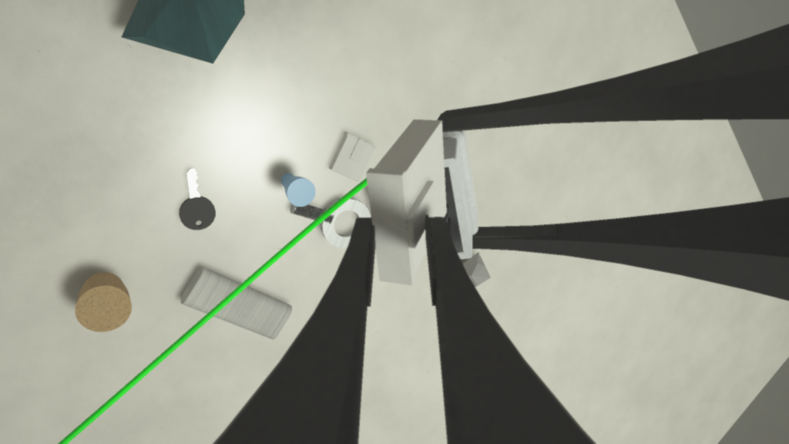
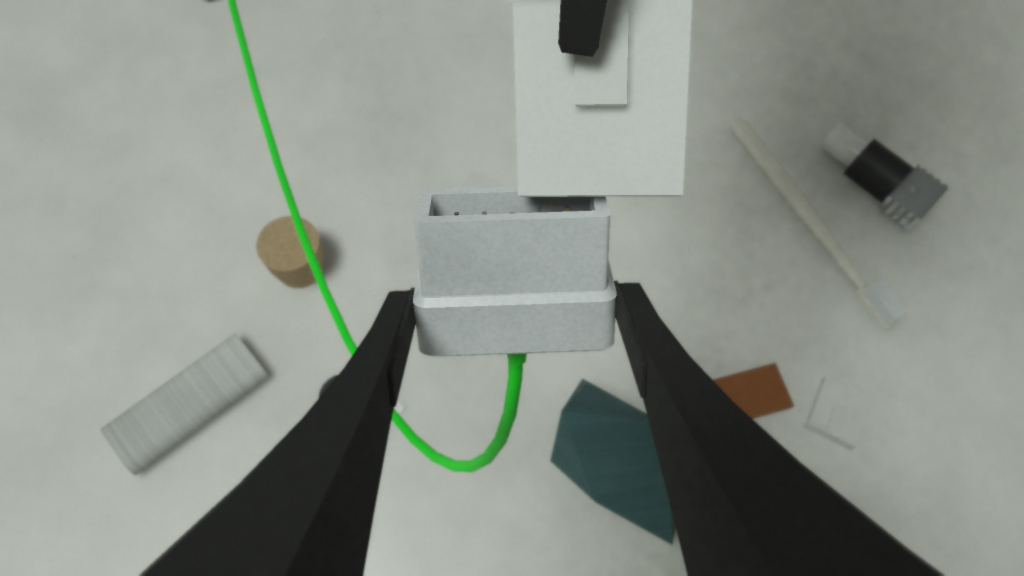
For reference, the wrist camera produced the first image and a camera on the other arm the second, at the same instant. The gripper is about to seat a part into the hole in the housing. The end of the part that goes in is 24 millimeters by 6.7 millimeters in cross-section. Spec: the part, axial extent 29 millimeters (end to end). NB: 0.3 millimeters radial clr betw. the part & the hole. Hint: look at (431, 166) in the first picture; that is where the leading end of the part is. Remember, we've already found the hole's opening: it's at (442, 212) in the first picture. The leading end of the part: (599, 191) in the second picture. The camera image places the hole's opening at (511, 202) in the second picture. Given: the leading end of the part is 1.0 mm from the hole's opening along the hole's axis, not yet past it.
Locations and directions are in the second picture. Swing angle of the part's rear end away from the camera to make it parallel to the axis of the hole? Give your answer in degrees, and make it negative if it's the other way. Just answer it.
-12
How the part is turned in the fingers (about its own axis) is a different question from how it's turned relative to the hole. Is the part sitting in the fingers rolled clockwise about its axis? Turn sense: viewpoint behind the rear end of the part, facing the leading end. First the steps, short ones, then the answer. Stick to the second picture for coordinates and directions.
Across its leading end, its midline runs from (520, 192) to (680, 191)
Square in the fingers, that would run from (521, 190) to (680, 193)
So it's rolled about 5° counterclockwise
So: no
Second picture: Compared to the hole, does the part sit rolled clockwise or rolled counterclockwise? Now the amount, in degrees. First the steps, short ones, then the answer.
Across its leading end, its midline runs from (520, 192) to (680, 191)
Matched to the hole, that would run from (520, 194) to (679, 189)
So it's rolled about 7° clockwise
So: 7° clockwise
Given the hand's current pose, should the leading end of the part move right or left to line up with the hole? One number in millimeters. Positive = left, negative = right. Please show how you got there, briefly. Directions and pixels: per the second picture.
Leading end at (599, 191), hole at (511, 202)
Gap along the axis ≈ 1.0 mm
Pushed straight in, it lands at (599, 198)
Its miss has a component of 87.8 px right
Scale that way ≈ 6.63 px/mm
Offset = 87.8 / 6.63 = 13.2 mm
So: 13.2
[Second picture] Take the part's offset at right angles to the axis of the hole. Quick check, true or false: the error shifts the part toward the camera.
False
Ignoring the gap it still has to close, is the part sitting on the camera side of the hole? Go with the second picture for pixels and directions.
No
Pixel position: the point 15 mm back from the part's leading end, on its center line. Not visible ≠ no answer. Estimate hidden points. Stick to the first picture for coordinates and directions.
(411, 197)
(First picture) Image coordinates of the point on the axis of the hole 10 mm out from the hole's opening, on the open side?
(440, 233)
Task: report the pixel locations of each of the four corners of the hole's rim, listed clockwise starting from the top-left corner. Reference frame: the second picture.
(432, 194), (590, 189), (595, 210), (428, 216)
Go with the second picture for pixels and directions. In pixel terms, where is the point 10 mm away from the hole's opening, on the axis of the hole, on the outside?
(509, 139)
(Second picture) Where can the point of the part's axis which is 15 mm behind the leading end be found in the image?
(600, 89)
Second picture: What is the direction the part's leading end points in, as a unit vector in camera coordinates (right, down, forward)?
[0.02, 0.94, 0.34]
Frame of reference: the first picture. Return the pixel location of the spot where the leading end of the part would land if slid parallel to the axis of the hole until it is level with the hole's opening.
(431, 165)
